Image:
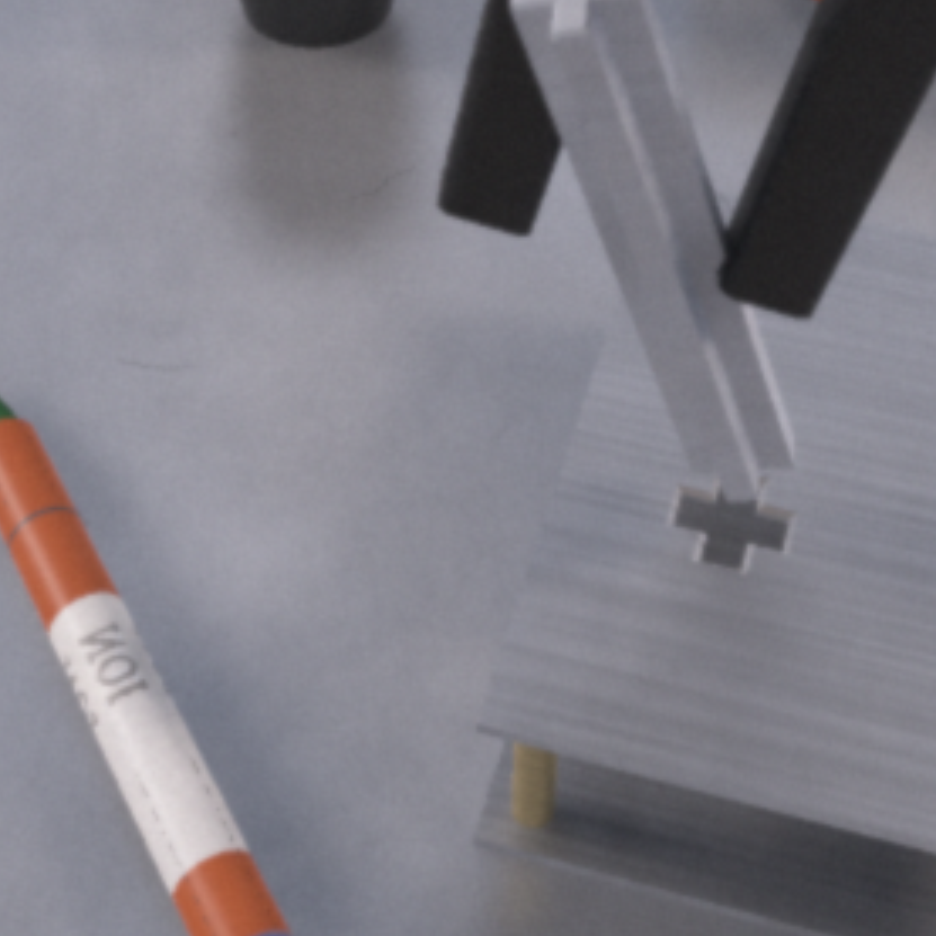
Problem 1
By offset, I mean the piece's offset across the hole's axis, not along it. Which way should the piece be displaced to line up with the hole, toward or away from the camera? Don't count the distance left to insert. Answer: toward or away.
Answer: toward

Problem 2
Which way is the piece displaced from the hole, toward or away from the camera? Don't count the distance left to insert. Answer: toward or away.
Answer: away

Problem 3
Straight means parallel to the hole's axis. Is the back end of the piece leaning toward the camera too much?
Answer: Yes

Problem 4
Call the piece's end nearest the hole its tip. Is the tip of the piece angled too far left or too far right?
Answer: Too far right

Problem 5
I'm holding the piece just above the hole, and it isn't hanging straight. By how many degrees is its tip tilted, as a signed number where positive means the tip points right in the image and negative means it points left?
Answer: 15°

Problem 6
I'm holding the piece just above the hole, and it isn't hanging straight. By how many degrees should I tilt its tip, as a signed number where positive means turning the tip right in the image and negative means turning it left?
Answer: -15°

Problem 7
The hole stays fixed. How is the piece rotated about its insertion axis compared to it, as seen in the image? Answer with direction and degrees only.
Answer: counterclockwise 10 degrees

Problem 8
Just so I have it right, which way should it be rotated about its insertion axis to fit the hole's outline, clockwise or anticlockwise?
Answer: Clockwise
